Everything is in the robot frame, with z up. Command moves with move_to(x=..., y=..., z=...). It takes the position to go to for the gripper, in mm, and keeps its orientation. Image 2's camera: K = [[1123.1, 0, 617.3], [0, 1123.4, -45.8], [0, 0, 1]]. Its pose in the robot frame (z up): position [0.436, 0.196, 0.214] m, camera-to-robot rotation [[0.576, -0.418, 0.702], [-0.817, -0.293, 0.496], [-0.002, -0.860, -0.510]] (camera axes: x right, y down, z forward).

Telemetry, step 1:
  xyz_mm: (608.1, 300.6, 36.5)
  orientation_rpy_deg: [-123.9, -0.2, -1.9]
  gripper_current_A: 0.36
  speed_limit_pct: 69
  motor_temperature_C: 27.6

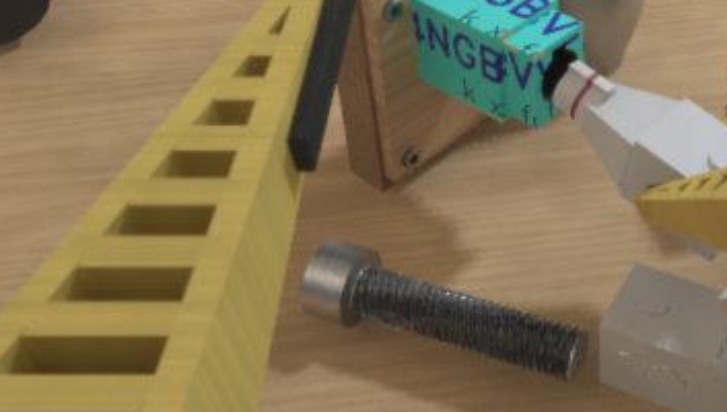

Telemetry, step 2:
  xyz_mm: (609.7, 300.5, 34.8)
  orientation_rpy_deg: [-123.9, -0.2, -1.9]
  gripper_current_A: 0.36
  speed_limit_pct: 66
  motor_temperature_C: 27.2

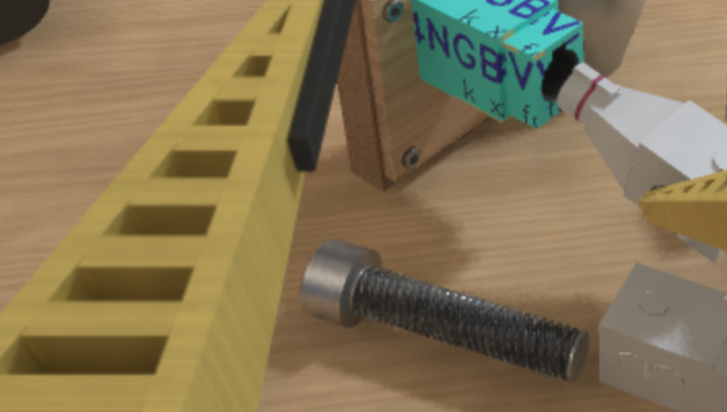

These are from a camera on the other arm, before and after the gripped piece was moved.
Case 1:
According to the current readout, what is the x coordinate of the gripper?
609.7
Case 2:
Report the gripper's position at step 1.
(608.1, 300.6, 36.5)
